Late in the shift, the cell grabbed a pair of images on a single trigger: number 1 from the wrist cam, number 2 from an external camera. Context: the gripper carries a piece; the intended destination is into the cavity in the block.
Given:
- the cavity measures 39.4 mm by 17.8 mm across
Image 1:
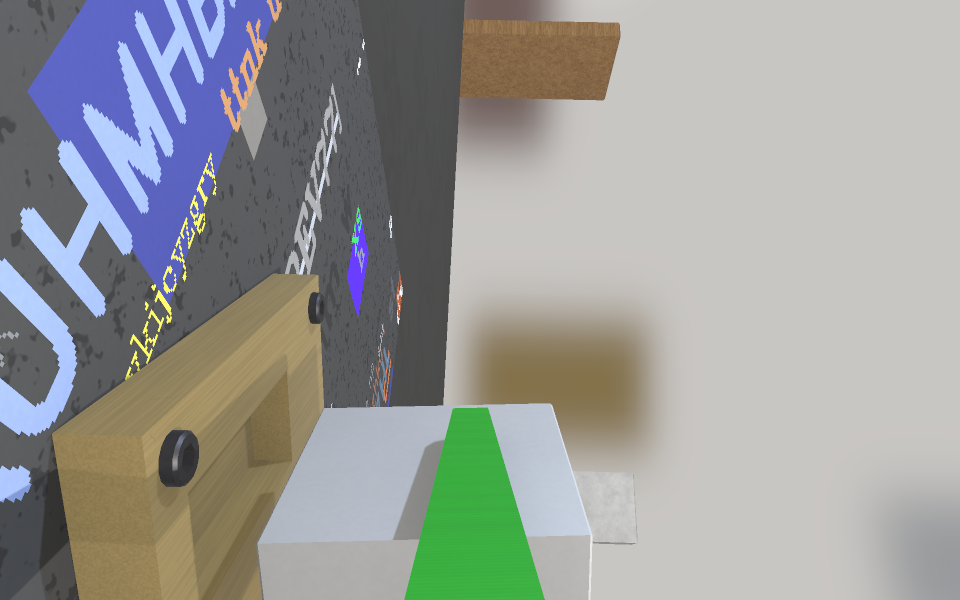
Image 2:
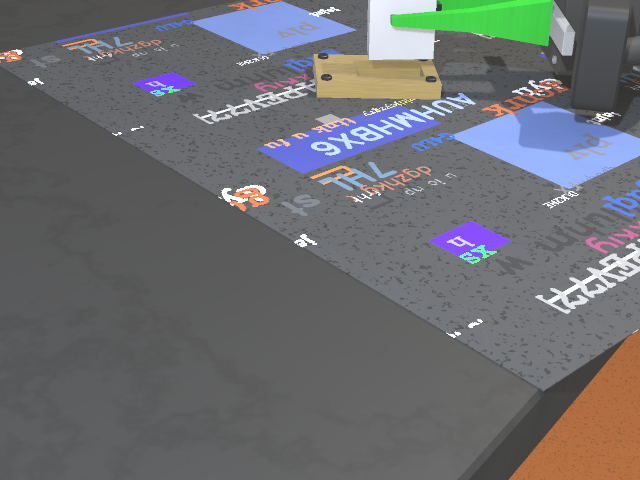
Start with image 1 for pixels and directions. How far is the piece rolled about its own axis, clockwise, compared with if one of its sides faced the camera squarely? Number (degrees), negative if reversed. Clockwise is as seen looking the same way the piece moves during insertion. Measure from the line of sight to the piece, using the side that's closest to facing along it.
-32
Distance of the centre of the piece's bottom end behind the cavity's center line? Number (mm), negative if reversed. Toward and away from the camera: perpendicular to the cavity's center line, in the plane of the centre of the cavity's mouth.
-3.4
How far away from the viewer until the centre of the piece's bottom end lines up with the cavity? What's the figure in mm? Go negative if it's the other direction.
+3.4
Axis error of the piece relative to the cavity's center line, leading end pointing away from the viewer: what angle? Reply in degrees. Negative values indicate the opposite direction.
-1
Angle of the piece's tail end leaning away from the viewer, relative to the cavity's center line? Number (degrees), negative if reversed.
+1
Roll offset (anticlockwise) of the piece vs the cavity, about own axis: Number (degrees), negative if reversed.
-1
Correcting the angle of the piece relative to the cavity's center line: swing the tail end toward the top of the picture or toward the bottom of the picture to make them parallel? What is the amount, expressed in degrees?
down, 3°
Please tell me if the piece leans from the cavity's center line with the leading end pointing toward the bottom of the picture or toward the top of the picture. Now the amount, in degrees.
down, 3°
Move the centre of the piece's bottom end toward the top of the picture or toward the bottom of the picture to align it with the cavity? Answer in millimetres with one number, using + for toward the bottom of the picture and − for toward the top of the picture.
-5.3
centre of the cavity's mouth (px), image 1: (251, 473)
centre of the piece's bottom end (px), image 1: (299, 512)
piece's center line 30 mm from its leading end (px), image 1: (507, 507)
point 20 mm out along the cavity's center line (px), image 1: (382, 477)
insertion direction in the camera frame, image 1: [-1.00, -0.03, 0.01]
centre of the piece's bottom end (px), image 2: (399, 54)
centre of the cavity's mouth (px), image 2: (389, 70)
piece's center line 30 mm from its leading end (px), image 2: (401, 5)
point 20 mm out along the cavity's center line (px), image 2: (391, 37)
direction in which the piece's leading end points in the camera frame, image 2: [0.00, 0.85, 0.53]
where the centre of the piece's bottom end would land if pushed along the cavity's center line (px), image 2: (398, 69)
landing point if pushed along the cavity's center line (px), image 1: (238, 510)
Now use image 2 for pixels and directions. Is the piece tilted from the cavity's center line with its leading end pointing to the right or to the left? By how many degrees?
right, 2°
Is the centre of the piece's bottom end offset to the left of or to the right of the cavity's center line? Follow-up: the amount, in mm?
right, 5.3 mm
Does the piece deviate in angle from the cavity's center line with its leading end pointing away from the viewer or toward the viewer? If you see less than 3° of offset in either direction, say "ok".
ok
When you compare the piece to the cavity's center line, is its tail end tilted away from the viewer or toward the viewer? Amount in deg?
toward, 2°
